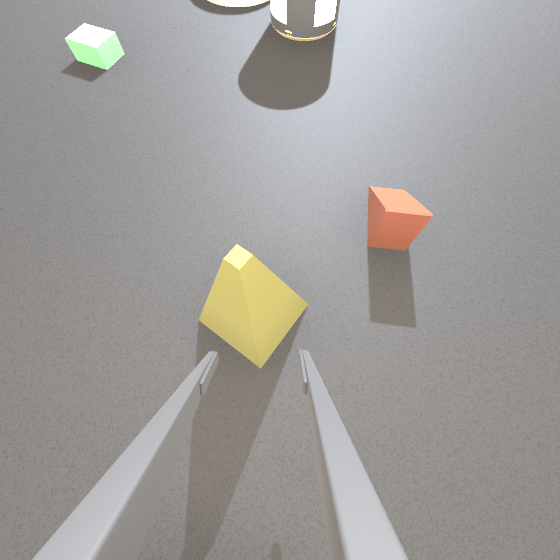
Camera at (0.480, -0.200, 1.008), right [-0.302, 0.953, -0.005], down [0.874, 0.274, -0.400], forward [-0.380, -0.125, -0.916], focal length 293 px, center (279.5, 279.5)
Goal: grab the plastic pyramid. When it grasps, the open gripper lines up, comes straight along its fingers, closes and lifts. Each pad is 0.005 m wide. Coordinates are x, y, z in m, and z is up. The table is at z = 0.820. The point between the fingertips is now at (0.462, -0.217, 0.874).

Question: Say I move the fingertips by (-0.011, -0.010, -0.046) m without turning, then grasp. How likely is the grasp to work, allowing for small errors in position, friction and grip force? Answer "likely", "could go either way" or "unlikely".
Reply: unlikely
